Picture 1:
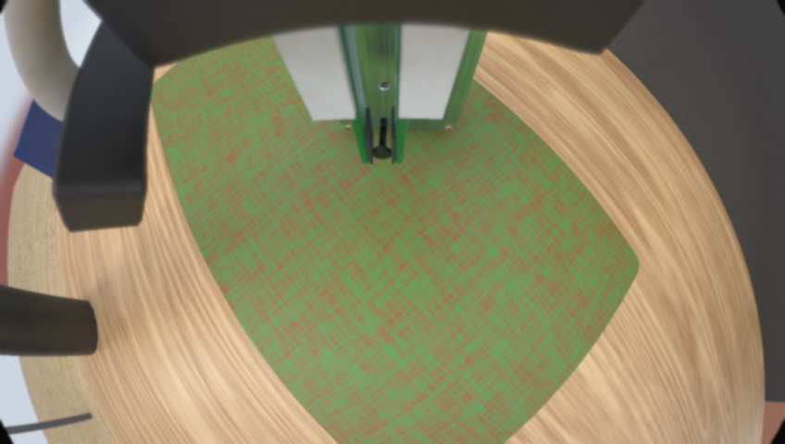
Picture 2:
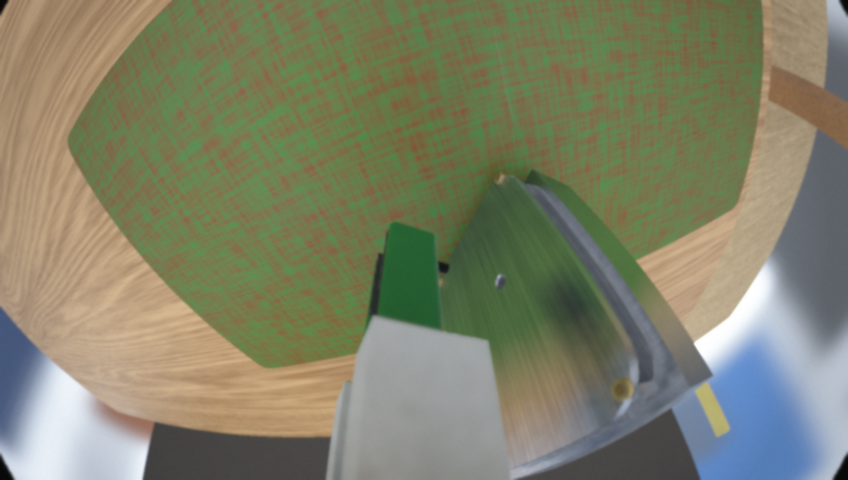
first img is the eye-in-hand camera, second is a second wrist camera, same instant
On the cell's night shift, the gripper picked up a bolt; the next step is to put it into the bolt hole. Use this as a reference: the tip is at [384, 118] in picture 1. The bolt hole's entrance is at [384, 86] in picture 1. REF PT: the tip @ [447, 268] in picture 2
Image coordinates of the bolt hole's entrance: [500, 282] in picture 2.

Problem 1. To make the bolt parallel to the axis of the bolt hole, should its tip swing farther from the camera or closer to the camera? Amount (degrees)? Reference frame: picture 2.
Unclear from this view: somewhere between 21° closer and 8° farther. I'd look again from closer, or from another side.

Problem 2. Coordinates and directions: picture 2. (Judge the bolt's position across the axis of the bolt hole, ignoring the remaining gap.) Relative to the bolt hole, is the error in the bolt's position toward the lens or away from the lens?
Away from the lens
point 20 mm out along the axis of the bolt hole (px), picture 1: [383, 112]
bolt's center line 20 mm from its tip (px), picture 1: [381, 151]
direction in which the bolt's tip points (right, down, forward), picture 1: [0.04, -0.96, 0.26]
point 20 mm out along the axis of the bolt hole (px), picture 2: [455, 273]
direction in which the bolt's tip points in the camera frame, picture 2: [0.91, 0.28, 0.30]
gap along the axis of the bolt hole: 22.9 mm
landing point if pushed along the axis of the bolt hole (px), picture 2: [499, 279]
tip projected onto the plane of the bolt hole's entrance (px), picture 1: [384, 87]
